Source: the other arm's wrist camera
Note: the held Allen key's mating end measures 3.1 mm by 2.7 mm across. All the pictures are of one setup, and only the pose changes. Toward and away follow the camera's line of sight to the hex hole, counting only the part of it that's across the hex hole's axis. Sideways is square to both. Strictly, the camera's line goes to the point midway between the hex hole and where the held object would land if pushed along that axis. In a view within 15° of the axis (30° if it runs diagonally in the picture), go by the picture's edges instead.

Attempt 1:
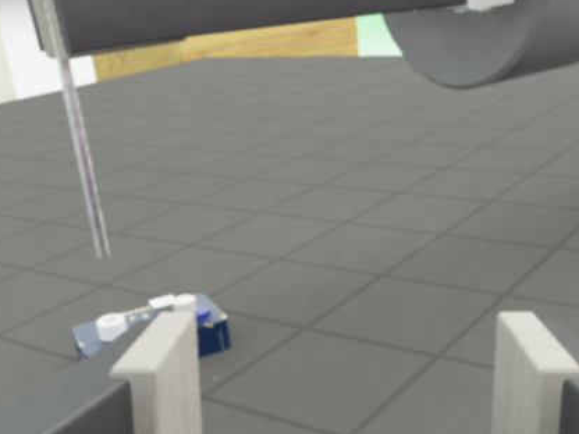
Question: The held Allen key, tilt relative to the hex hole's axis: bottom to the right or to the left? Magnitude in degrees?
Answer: left, 1°
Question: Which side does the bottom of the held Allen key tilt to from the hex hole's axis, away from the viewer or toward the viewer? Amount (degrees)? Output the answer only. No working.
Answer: away, 1°
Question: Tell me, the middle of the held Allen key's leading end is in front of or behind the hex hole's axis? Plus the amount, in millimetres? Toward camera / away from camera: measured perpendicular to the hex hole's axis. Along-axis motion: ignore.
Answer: 0 mm
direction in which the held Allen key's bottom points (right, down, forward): [0.06, 0.90, 0.44]

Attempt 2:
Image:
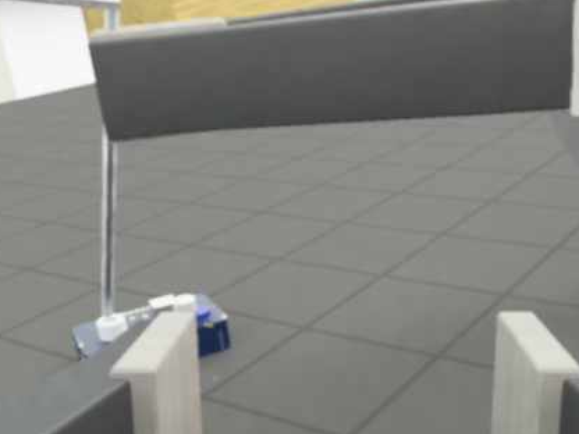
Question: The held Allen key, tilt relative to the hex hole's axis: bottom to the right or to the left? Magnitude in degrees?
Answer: left, 12°
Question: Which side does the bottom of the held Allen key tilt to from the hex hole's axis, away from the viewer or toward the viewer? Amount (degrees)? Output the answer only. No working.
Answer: away, 9°
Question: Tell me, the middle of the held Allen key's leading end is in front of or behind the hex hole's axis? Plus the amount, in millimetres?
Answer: behind, 2 mm
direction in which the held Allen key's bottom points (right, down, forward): [-0.16, 0.86, 0.49]

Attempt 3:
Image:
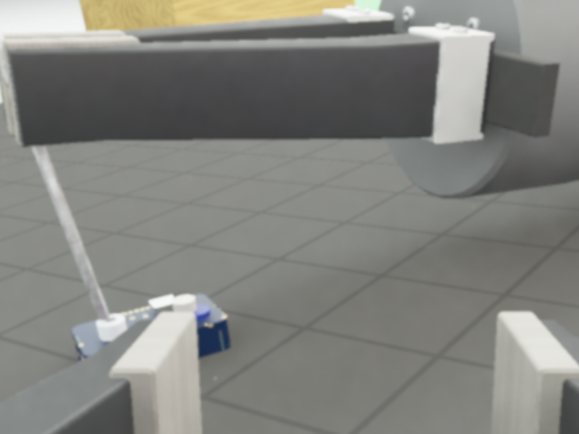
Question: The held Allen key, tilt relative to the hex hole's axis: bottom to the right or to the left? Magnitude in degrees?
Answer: right, 7°
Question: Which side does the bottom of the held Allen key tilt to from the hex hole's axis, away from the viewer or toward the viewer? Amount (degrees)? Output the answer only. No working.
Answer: toward, 4°
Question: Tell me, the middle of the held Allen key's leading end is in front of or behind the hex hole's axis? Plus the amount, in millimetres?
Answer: 0 mm
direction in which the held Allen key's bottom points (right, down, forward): [0.23, 0.89, 0.39]

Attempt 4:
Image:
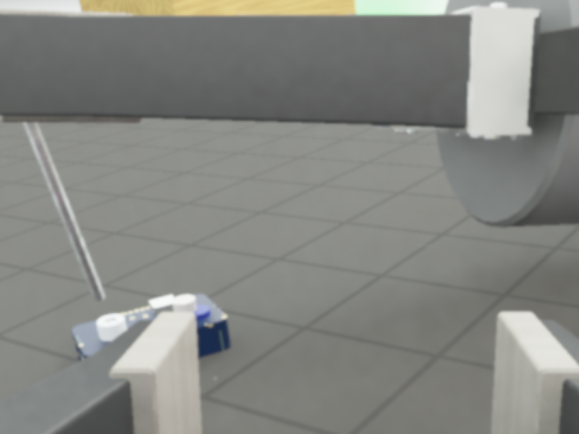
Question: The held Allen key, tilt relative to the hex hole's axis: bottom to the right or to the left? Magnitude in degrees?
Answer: right, 7°
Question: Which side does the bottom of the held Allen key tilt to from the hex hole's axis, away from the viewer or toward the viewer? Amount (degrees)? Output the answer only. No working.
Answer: away, 3°
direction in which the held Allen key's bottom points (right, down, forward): [0.18, 0.84, 0.50]

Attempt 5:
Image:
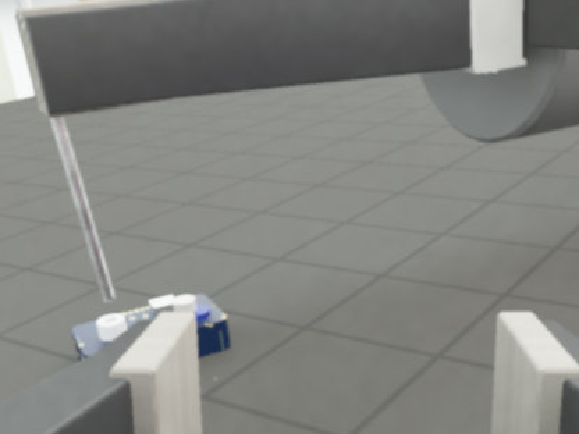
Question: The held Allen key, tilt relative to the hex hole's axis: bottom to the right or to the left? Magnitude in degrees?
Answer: right, 3°
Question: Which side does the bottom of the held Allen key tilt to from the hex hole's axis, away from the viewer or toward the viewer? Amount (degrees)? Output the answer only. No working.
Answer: 0°
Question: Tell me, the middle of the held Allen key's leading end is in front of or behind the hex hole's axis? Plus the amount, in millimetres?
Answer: 0 mm
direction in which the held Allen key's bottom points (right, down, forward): [0.13, 0.89, 0.44]

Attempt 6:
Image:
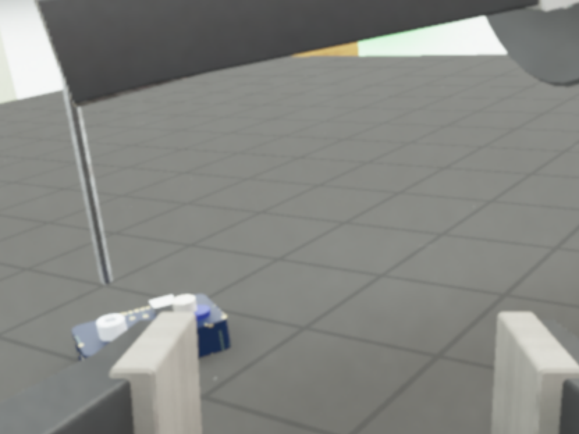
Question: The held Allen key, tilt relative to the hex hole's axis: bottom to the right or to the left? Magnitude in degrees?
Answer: left, 2°
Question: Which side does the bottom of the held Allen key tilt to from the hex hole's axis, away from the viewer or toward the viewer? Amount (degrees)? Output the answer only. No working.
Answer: away, 14°
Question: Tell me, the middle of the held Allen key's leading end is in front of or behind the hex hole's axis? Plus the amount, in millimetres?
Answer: 0 mm
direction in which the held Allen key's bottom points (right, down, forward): [-0.02, 0.79, 0.61]

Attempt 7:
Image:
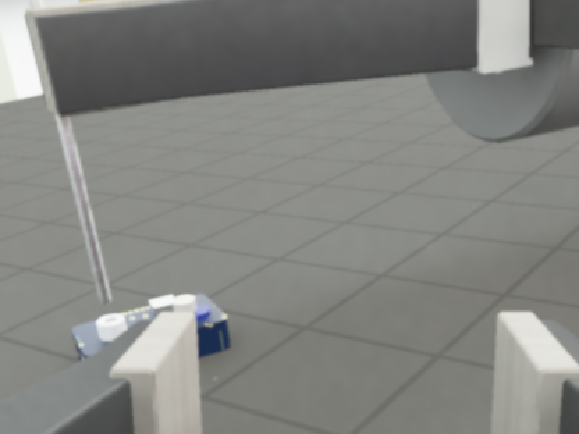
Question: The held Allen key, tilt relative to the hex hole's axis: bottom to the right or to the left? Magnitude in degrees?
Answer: 0°
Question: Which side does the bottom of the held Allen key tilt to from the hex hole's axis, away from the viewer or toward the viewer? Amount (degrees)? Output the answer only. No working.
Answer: 0°
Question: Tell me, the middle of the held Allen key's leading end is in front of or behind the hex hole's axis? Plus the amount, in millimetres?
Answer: 0 mm
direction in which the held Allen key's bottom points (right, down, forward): [0.09, 0.90, 0.43]

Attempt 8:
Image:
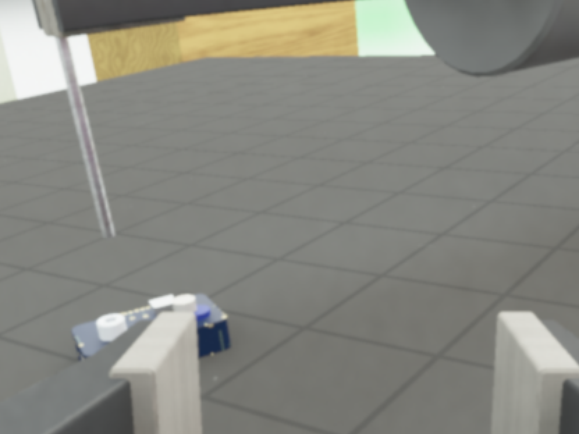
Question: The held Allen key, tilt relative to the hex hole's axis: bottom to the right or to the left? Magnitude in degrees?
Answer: right, 1°
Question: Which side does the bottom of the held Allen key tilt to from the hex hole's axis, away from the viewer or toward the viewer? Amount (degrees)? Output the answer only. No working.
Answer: away, 2°
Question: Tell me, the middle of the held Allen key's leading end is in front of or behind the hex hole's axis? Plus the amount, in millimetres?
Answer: behind, 1 mm
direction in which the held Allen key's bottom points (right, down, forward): [0.09, 0.88, 0.47]
